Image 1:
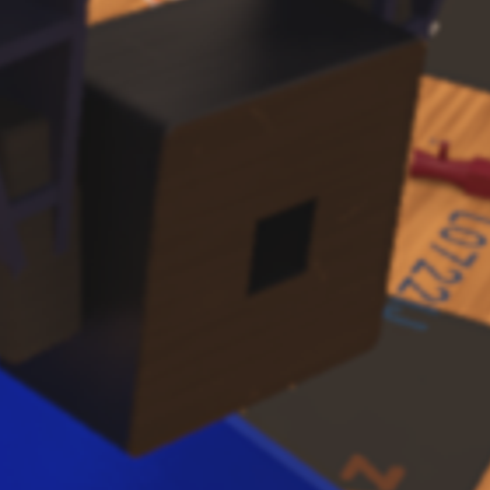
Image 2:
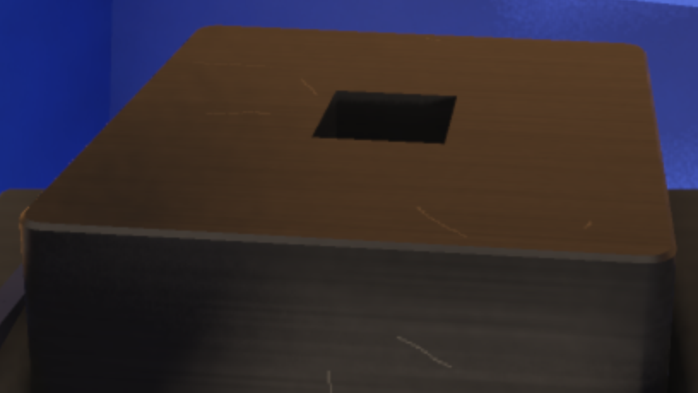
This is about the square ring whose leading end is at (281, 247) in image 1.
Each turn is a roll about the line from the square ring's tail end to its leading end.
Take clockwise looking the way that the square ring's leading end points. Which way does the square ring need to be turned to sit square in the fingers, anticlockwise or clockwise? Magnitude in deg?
4° clockwise
